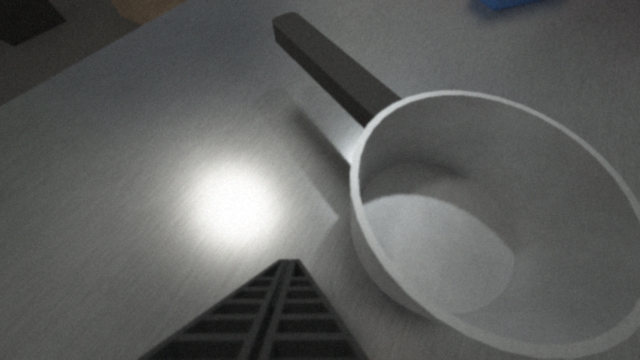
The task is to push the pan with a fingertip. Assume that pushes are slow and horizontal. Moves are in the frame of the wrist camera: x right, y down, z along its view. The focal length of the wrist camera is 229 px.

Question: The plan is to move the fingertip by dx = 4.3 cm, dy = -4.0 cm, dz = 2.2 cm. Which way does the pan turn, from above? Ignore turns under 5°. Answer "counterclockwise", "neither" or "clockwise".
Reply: clockwise

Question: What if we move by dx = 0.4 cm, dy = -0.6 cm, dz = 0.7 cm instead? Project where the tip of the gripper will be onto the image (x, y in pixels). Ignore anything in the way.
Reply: [299, 251]

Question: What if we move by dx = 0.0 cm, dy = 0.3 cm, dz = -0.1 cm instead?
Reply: [289, 274]

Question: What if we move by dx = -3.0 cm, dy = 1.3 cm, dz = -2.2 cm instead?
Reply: [207, 320]

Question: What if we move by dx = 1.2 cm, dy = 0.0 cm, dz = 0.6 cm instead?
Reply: [313, 263]

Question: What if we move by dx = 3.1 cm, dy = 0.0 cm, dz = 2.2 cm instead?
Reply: [346, 253]

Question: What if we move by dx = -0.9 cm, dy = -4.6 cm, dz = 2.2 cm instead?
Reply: [279, 175]

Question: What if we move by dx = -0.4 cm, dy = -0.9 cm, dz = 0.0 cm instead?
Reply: [282, 249]
